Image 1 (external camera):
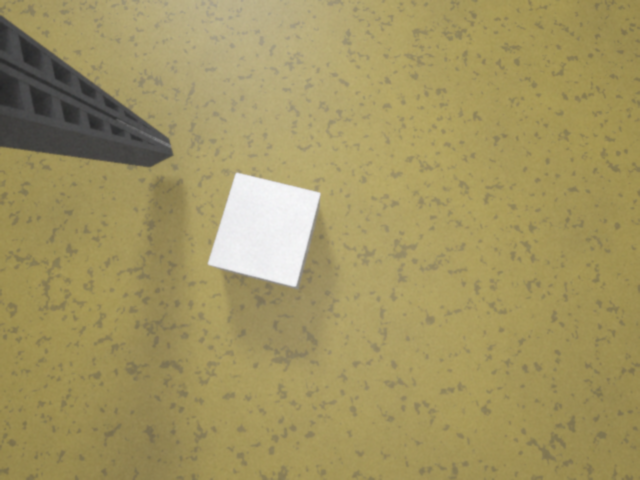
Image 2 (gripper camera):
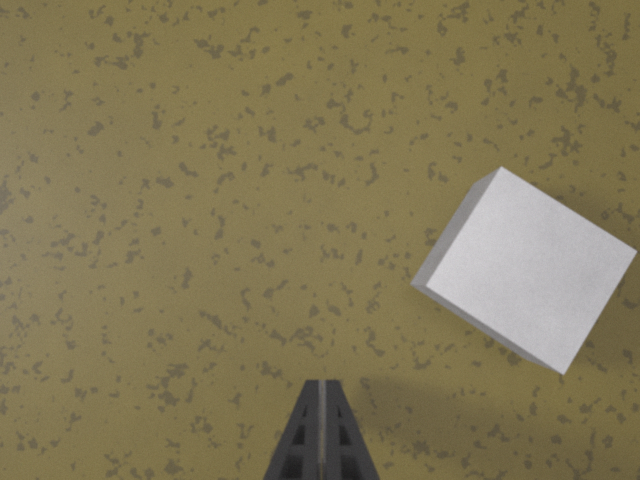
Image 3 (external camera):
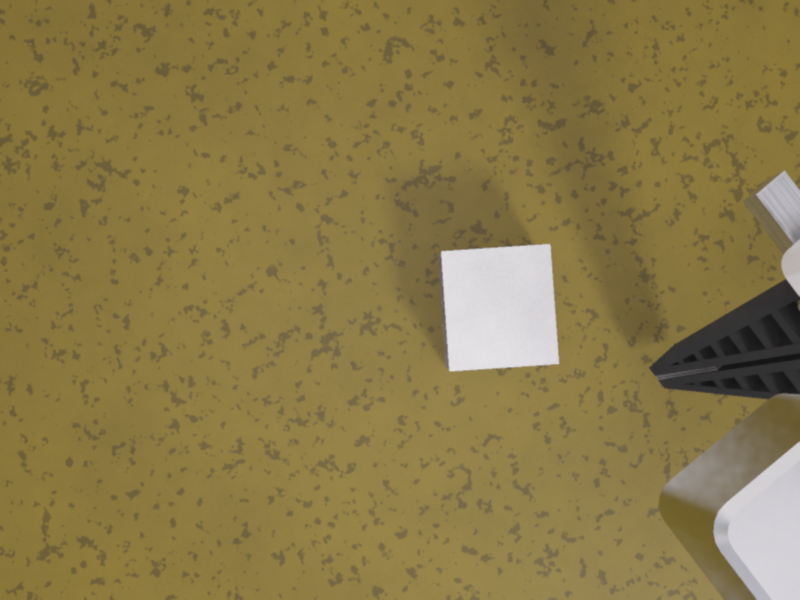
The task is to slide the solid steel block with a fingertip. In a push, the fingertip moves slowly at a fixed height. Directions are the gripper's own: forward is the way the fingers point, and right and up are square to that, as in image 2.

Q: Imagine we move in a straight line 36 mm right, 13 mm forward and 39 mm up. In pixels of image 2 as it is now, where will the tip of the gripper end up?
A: [438, 265]

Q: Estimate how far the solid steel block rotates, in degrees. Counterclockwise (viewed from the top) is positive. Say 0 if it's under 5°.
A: -25

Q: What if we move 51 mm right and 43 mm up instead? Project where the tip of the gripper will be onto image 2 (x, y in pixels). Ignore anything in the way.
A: [507, 266]

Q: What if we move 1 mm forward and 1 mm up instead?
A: [322, 397]

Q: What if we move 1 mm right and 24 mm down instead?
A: [324, 470]
